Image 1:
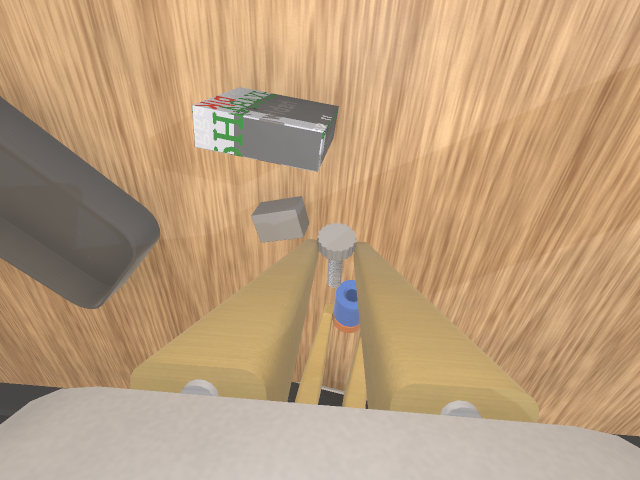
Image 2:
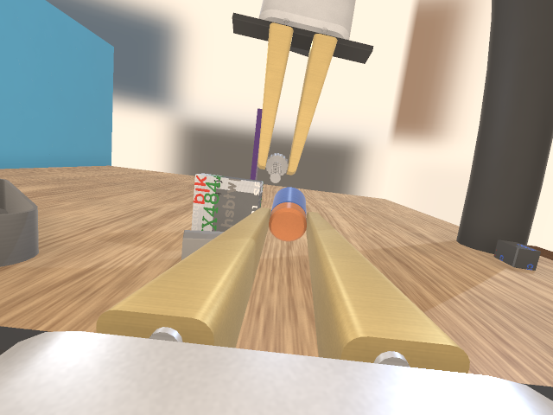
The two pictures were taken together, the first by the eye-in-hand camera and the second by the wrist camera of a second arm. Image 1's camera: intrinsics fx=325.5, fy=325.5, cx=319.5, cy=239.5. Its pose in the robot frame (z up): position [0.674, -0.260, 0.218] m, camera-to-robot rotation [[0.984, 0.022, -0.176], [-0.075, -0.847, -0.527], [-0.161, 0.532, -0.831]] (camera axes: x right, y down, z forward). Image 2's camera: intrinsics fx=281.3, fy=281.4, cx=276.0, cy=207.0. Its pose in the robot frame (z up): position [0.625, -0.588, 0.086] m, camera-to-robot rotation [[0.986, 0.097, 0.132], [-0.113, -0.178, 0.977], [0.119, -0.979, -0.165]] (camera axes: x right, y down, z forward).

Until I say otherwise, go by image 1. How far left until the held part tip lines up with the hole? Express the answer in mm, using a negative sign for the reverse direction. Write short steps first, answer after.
Tip at x=334, y=282, hole at x=353, y=294
Gap along the axis ≈ 21.5 mm
Pushed straight in, it lands at x=331, y=301
Its miss has a component of 19.4 px left
Scale that way ≈ 1.58 px/mm
Offset = 19.4 / 1.58 = 12.3 mm
Answer: -12.3
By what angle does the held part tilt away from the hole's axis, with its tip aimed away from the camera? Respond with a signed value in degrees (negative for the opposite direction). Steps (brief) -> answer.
If it were straight, the held part would be seen about 34° from end-on
It's seen about 35° from end-on
Its back end leans 35 - 34 = 1° away from the camera, so its tip points towards the camera
Answer: -1
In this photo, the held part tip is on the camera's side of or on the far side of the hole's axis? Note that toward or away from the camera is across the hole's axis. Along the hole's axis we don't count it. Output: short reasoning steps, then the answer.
Image 1: tip at x=334, y=282, hole at x=353, y=294
Image 2: tip at x=275, y=178, hole at x=289, y=202
Let g be the gap along the axis, d the offset away from image 1's camera, and s the offset to the right in image 1
s ≈ -12.3 mm
In image 1 it looks 4.0 mm out along the axis: 0.54 g + 0.84 d + 0.04 s = 4.0
In image 2 it looks 16.6 mm out along the axis: 0.4 g - 0.92 d - 0.03 s = 16.6
Solving: g = 21.3 mm, d = -8.4 mm
Answer: camera's side
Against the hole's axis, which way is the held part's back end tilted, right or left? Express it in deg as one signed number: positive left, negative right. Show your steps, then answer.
Tip at x=334, y=282
30 mm back along its center line: x=336, y=249
If it were straight, that would be at x=338, y=249
The difference has a component of 2.4 px left
At about 1.96 px/mm, that's 2.4 / 1.96 = 1.2 mm
Its back end leans asin(1.2 / 30) = 2° that way, so its tip points right
Answer: 2
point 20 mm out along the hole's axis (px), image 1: x=356, y=276
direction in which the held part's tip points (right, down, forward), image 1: [0.00, 0.67, 0.74]
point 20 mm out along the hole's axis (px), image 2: x=290, y=191
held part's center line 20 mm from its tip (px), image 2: x=276, y=170
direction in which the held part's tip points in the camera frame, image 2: [-0.04, 0.42, -0.91]
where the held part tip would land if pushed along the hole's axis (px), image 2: x=272, y=188
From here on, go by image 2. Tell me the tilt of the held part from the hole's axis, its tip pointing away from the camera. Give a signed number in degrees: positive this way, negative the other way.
0
